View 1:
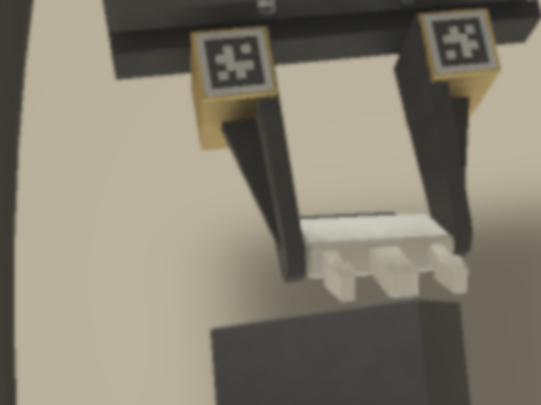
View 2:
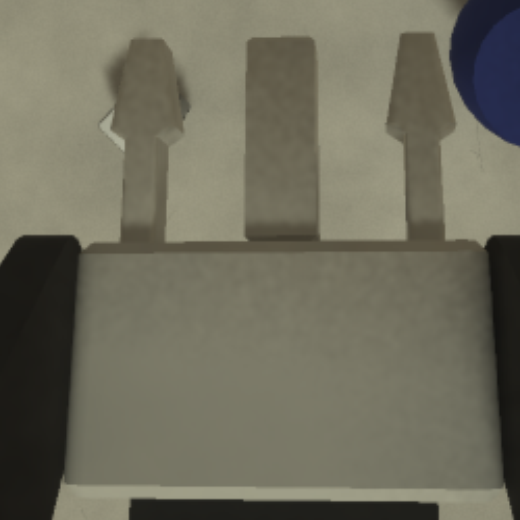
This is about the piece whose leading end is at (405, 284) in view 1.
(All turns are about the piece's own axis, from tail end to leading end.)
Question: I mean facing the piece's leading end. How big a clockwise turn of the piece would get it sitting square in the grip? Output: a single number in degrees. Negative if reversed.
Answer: -5
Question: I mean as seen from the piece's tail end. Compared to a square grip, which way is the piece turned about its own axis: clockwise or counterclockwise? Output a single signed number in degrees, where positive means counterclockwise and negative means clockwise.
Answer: 5
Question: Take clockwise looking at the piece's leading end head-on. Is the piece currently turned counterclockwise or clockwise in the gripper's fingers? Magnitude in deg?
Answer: 5° clockwise
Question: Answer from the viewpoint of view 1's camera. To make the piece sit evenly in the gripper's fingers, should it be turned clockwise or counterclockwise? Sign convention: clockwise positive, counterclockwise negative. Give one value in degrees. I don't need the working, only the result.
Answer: -5
